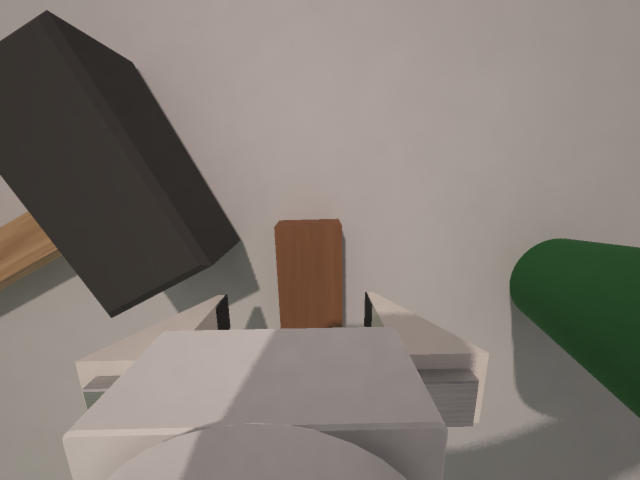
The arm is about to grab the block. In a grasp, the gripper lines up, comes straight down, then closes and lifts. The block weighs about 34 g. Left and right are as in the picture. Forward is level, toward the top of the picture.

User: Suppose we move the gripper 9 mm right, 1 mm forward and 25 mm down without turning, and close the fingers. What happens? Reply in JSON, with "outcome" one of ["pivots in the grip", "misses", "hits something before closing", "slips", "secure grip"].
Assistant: {"outcome": "secure grip"}

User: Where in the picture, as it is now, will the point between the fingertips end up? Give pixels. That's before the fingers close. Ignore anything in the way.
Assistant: (315, 288)
